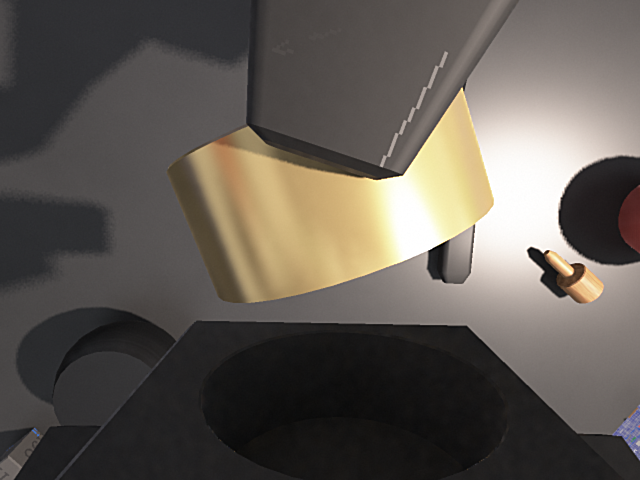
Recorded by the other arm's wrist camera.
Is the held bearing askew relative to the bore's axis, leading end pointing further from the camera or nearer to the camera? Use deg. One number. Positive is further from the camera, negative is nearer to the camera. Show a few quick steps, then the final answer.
If it were straight, the held bearing would be seen about 82° from end-on
It's seen about 79° from end-on
Its tail end leans 82 - 79 = 3° nearer to the camera, so its leading end points further from the camera
Answer: 3

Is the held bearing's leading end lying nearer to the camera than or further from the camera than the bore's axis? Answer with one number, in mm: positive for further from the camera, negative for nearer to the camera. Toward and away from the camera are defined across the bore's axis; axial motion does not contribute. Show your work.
Leading end at (349, 240), bore at (350, 381)
Gap along the axis ≈ 18.3 mm
Pushed straight in, it lands at (345, 367)
Its miss has a component of 13.8 px further from the camera
Scale that way ≈ 3.3 px/mm
Offset = 13.8 / 3.3 = 4.2 mm
Answer: 4.2

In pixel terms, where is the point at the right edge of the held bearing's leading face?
(486, 194)

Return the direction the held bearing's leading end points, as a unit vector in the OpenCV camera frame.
[0.34, 0.93, 0.16]
